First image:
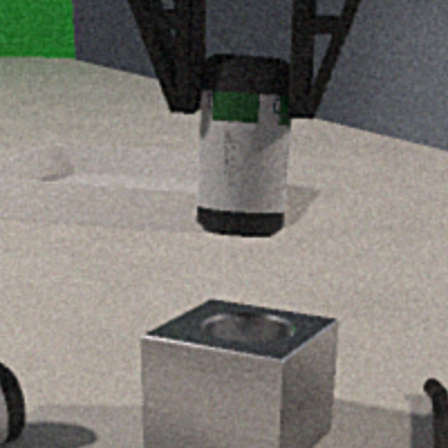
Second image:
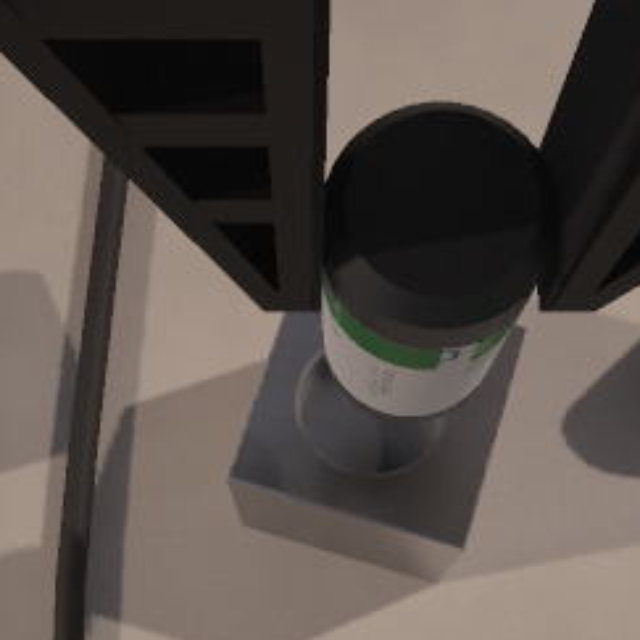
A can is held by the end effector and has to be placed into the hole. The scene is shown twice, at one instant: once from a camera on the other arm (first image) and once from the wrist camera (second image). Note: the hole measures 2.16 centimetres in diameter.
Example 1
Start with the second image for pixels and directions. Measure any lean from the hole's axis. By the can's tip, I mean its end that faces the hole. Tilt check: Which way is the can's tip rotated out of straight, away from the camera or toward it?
The tip is rotated 6.2° away from the camera.
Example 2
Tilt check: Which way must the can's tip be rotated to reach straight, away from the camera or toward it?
The tip must be rotated 6.2° toward the camera.
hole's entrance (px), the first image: (248, 326)
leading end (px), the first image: (239, 232)
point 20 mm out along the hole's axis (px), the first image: (250, 243)
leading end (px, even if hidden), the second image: (405, 347)
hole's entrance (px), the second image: (371, 402)
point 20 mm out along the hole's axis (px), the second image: (382, 345)
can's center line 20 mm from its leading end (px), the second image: (422, 284)
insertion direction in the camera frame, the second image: [0.01, 0.21, 0.98]
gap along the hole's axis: 22.0 mm
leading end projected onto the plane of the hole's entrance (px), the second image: (390, 410)
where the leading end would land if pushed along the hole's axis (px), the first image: (237, 324)
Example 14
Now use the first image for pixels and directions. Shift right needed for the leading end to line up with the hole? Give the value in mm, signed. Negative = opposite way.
2.6
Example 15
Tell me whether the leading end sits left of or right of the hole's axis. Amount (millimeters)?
2.6 mm left
